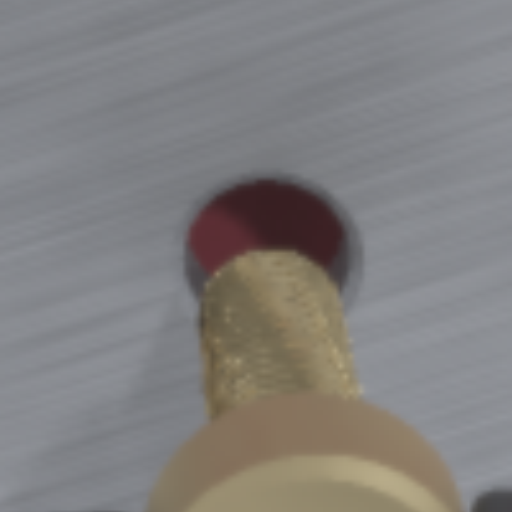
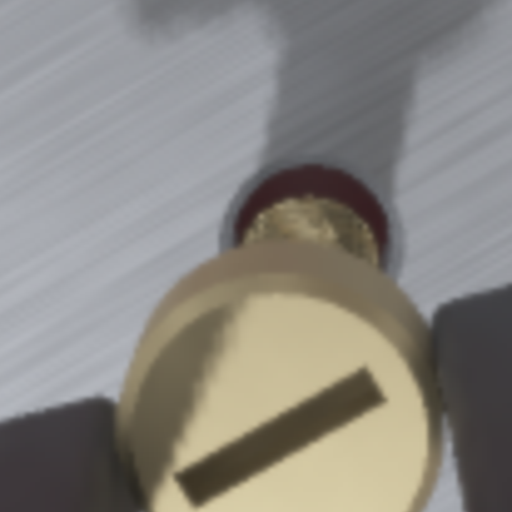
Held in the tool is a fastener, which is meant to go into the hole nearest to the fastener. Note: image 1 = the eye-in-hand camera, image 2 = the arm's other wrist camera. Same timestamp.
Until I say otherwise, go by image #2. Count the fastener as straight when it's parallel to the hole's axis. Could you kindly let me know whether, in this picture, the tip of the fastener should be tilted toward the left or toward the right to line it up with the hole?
The tip should be tilted toward the left.

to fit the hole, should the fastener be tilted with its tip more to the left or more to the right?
left
